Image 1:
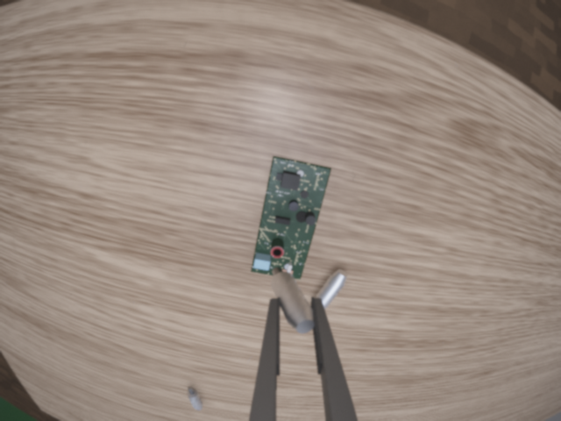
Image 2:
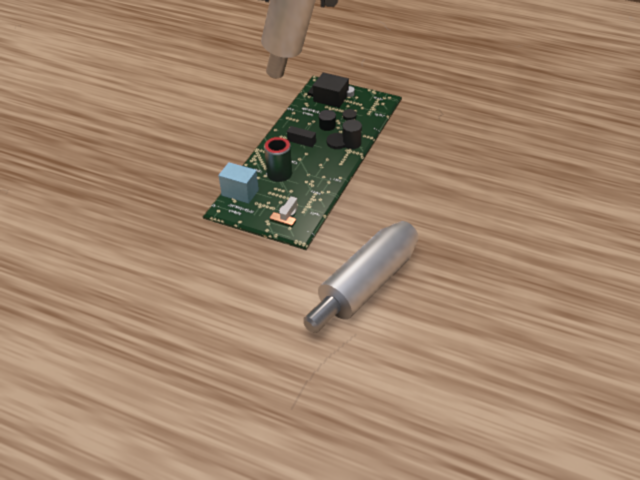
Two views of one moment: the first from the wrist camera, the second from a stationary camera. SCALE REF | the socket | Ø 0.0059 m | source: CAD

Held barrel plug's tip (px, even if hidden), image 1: [276, 270]
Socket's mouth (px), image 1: [277, 252]
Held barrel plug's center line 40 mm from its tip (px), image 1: [300, 318]
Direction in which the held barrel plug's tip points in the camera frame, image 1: [-0.26, -0.35, 0.90]
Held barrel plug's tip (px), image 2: [274, 74]
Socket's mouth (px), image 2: [277, 145]
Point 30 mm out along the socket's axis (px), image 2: [270, 65]
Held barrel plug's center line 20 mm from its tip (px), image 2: [288, 18]
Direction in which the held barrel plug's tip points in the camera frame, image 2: [-0.24, 0.64, 0.73]
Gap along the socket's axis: 24.6 mm
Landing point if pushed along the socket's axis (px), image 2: [279, 139]
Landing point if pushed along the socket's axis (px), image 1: [277, 248]
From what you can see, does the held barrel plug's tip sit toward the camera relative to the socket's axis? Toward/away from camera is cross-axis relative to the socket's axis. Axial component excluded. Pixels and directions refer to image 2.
No
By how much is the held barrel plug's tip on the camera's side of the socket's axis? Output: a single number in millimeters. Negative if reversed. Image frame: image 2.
-2.9
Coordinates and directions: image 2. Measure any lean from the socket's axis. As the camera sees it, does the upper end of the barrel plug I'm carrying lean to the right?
Yes
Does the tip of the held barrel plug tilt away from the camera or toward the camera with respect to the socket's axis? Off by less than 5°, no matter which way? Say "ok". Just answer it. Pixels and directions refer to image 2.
ok
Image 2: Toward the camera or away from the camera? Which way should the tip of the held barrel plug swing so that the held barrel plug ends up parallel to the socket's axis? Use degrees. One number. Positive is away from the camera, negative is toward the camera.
-4
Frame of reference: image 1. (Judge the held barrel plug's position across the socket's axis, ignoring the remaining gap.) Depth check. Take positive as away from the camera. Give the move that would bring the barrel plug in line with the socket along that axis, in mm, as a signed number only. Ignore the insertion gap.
+3.0
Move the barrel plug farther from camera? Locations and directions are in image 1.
Yes
